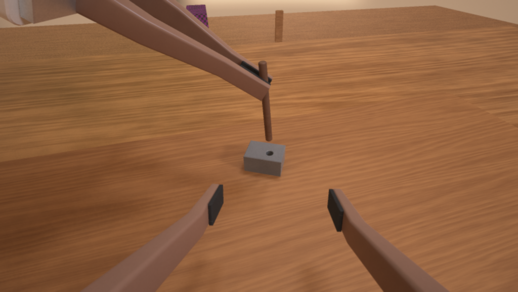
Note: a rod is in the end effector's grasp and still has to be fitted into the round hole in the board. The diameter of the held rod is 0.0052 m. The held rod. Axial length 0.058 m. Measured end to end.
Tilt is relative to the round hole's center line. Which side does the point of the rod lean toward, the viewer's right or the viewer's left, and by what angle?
The viewer's right, 4.5°
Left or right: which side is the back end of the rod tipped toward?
Left
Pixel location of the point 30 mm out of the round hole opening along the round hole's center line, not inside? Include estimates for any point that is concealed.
[269, 122]
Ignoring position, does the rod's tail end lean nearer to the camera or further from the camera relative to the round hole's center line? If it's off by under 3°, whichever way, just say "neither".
neither
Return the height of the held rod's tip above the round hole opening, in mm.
19.8
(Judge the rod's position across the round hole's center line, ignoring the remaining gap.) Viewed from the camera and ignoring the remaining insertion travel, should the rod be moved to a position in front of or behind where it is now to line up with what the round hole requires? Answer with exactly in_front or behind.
behind
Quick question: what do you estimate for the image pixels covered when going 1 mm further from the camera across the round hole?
0.8
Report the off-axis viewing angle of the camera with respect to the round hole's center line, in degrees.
48.9
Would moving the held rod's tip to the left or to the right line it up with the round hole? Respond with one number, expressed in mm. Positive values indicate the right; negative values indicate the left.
0.5
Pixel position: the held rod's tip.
[269, 139]
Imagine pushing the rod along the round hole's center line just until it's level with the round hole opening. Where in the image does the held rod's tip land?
[268, 159]
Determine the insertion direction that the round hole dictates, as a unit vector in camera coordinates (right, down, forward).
[0.01, 0.77, 0.64]
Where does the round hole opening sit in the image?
[269, 152]
